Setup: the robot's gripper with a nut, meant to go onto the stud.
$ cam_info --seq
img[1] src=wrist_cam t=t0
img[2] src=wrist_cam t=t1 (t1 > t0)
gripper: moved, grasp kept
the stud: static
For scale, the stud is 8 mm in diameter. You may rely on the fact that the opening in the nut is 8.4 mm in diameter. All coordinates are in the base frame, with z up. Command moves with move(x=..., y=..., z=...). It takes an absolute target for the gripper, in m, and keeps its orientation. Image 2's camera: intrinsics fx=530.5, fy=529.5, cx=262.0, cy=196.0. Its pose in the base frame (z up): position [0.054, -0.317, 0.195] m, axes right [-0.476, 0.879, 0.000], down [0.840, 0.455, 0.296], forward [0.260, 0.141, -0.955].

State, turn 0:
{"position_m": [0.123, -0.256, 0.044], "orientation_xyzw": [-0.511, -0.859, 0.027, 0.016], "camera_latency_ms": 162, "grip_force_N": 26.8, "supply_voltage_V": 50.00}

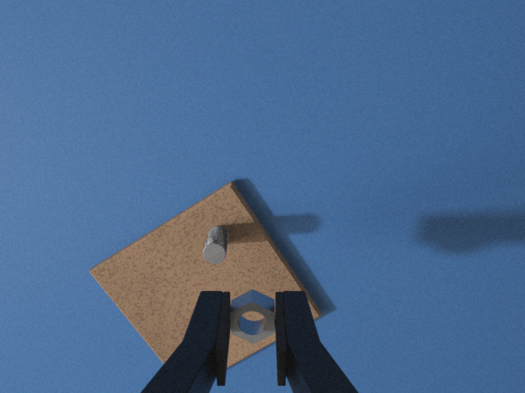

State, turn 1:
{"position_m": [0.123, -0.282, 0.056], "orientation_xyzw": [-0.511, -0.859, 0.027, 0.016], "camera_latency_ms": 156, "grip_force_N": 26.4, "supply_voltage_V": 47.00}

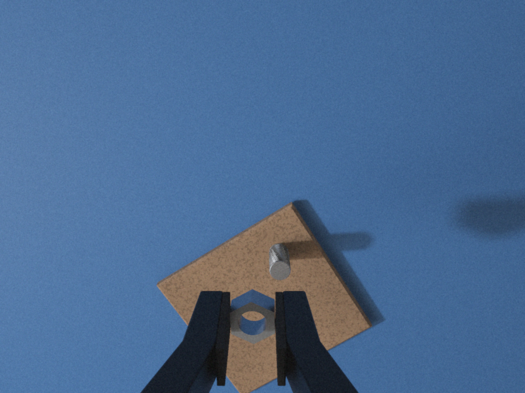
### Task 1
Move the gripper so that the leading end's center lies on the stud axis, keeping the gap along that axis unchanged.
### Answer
move(x=0.122, y=-0.272, z=0.056)

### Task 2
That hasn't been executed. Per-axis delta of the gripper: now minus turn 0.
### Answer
[0.000, -0.026, 0.012]

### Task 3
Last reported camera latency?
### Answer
156 ms
